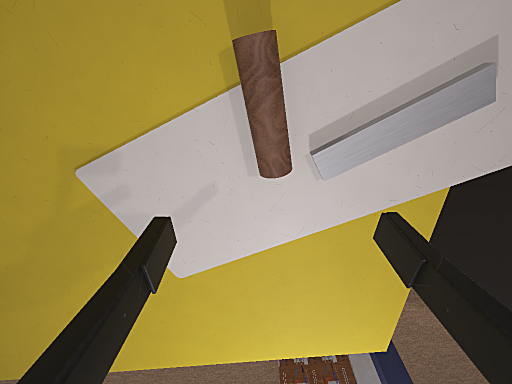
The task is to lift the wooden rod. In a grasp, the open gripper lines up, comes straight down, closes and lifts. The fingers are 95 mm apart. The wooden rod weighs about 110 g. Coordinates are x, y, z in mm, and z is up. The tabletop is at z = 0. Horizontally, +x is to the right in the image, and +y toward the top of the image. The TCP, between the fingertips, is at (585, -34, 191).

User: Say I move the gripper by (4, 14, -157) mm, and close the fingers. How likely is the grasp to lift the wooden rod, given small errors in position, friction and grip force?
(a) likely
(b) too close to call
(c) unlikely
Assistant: c

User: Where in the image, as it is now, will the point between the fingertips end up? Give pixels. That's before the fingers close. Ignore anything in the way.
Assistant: (266, 119)

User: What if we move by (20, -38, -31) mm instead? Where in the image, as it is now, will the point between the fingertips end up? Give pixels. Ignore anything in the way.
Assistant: (298, 240)

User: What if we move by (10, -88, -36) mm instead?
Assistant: (278, 281)
